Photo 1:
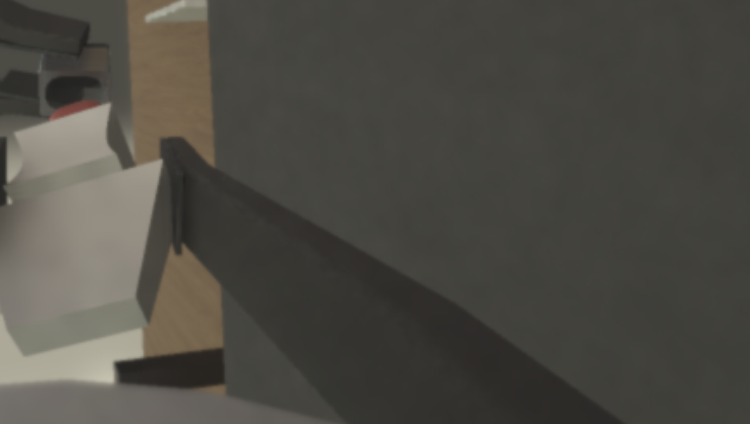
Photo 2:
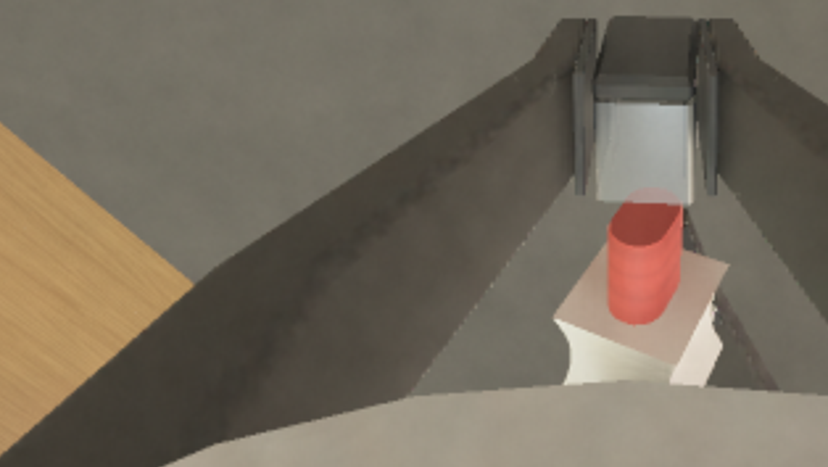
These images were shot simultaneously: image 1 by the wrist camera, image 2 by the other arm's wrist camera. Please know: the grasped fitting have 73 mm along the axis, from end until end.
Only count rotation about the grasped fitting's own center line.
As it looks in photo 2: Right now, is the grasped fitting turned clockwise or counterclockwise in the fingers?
clockwise
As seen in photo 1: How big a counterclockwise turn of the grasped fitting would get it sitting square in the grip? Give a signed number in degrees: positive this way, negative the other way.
-20
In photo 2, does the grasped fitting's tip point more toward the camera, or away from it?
toward
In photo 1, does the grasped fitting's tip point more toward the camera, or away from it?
away
